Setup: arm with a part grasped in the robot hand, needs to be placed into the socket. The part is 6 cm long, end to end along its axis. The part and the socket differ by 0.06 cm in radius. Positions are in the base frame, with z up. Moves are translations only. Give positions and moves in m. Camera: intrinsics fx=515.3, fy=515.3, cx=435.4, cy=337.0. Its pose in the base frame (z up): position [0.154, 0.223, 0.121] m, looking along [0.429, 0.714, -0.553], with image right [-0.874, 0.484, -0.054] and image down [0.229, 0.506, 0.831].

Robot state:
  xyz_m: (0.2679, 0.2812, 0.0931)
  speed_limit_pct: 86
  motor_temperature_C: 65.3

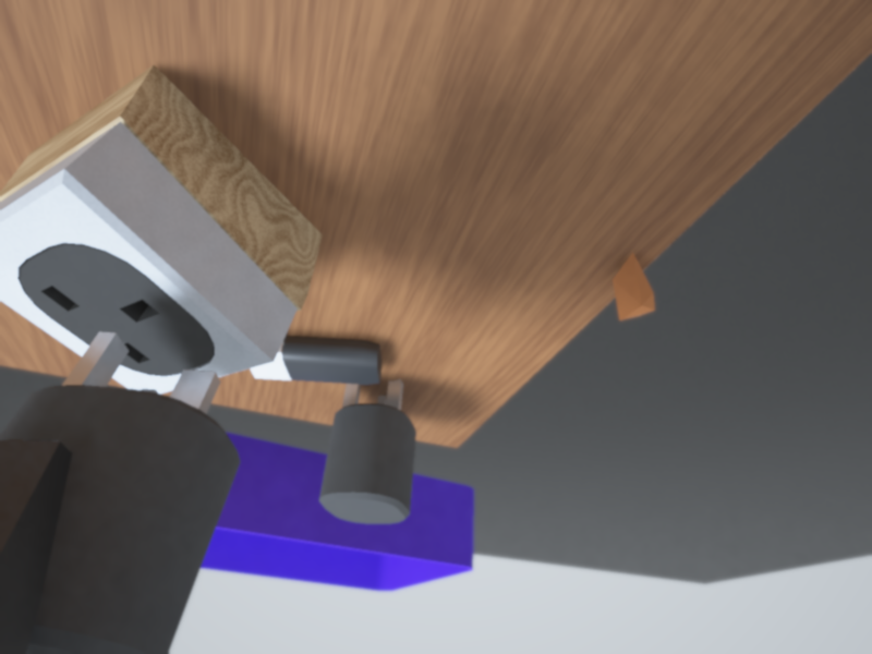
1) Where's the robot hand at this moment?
(0.2679, 0.2812, 0.0931)
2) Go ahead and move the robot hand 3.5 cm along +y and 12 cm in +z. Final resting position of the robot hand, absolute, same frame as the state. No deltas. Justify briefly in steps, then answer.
Now at (0.2679, 0.2812, 0.0931)
Move by (0.0000, 0.0350, 0.1200)
x: 0.2679 + 0.0000 = 0.2679
y: 0.2812 + 0.0350 = 0.3162
z: 0.0931 + 0.1200 = 0.2131
Answer: (0.2679, 0.3162, 0.2131)
